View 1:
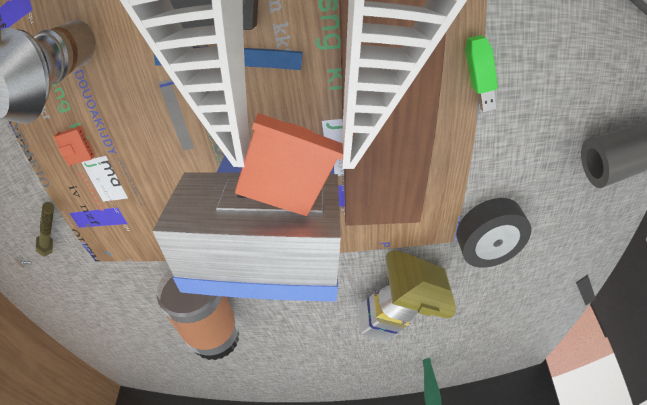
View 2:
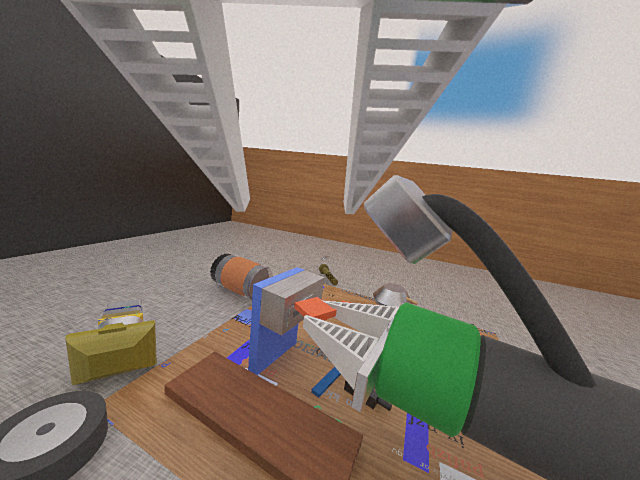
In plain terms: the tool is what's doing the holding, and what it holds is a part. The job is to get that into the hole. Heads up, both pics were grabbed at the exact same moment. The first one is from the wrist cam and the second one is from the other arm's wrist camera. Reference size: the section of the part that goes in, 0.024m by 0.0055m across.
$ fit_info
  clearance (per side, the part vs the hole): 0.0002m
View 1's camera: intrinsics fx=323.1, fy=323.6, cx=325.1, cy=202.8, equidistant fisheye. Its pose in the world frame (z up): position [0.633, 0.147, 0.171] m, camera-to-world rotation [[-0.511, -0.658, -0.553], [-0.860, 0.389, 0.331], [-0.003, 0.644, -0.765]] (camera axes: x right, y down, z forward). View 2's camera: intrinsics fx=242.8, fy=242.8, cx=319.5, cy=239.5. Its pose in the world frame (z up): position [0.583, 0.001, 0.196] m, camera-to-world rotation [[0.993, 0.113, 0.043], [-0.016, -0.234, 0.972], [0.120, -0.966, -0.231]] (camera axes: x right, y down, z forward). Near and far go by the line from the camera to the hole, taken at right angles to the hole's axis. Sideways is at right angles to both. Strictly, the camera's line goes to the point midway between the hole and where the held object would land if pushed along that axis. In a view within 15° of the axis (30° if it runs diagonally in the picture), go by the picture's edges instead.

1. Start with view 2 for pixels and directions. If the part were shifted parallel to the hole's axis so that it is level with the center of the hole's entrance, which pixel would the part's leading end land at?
(301, 300)
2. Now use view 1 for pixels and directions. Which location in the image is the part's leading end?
(272, 199)
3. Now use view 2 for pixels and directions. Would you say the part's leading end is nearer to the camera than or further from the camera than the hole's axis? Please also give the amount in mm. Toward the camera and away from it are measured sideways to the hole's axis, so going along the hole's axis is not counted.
Nearer, 7.3 mm
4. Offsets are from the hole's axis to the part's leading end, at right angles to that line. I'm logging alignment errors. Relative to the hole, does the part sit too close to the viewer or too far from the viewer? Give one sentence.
It sits too close to the viewer.
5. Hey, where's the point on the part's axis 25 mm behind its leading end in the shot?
(323, 316)
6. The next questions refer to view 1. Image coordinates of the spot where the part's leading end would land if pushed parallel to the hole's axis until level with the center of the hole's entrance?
(273, 212)
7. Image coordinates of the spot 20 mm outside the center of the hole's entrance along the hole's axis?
(266, 143)
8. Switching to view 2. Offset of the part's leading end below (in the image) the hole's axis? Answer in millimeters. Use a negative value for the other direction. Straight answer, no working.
-7.4
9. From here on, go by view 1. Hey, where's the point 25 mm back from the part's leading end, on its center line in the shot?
(299, 135)
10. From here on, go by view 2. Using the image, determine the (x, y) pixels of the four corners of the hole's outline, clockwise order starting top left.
(293, 312), (309, 302), (308, 307), (292, 318)
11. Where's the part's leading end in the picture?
(306, 302)
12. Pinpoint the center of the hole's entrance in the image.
(301, 309)
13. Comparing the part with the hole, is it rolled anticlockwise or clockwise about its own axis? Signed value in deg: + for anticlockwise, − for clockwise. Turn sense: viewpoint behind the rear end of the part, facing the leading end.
0
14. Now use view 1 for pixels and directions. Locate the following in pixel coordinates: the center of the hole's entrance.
(271, 193)
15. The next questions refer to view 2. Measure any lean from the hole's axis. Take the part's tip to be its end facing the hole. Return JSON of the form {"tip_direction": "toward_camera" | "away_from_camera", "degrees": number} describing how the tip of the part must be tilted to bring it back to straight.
{"tip_direction": "toward_camera", "degrees": 19}
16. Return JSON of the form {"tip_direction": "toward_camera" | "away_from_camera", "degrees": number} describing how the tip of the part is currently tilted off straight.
{"tip_direction": "away_from_camera", "degrees": 19}
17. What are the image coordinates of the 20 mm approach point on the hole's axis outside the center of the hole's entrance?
(320, 318)
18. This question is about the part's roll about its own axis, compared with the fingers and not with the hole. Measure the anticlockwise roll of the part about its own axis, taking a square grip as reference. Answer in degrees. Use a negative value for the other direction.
0
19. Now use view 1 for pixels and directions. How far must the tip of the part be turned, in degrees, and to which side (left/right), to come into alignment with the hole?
21 degrees, right
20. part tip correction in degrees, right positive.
21
